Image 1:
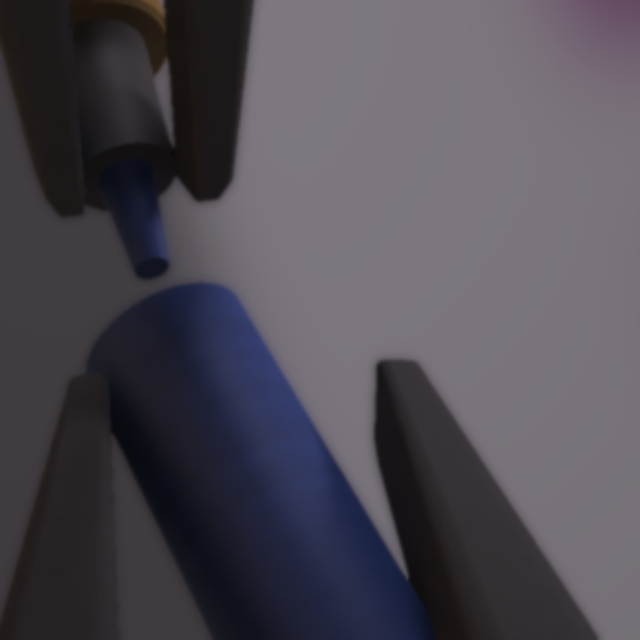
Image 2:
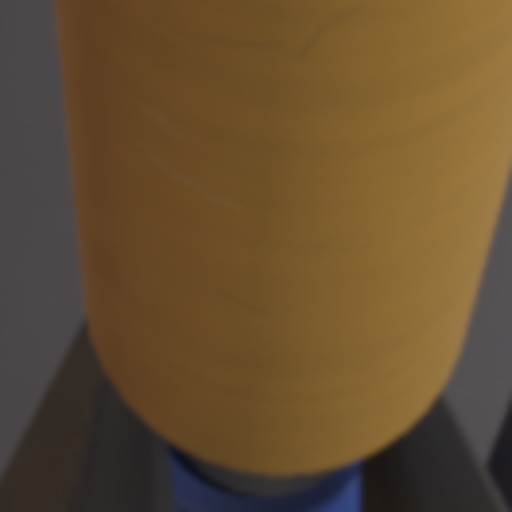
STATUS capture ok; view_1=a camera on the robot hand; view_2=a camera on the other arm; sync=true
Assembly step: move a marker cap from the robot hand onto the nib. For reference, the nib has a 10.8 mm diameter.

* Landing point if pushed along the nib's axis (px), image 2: (260, 360)

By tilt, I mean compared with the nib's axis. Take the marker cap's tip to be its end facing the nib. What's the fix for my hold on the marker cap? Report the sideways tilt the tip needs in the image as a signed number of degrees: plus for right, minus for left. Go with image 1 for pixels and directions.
11°

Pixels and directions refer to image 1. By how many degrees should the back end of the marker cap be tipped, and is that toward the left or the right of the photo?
11°, toward the left.

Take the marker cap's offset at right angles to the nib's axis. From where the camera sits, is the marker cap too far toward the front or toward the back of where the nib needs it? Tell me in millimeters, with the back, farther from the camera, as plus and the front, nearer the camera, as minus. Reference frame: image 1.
+4.8 mm

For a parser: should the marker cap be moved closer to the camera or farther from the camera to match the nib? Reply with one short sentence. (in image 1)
It should be moved closer to the camera.
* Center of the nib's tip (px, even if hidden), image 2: (260, 453)
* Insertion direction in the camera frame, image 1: [-0.21, -0.67, 0.71]
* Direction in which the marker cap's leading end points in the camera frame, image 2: [-0.24, -0.53, -0.81]
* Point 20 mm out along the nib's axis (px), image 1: (210, 474)
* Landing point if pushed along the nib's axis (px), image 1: (152, 301)
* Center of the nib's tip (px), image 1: (152, 269)
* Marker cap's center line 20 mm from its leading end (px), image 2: (317, 493)
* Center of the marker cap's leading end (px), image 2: (258, 384)
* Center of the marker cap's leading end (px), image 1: (163, 339)
